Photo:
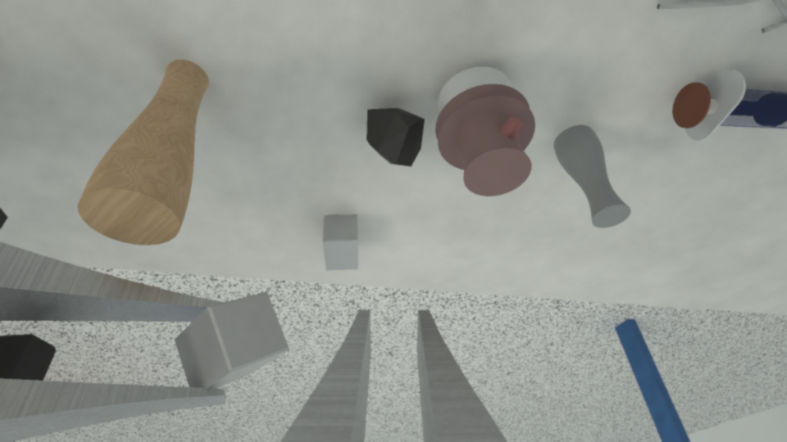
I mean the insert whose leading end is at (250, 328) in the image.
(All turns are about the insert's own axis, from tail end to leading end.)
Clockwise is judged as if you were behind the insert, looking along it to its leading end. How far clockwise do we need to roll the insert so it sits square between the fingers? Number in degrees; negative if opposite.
-30.1

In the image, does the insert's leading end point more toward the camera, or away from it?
toward

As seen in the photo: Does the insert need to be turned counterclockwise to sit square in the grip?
no
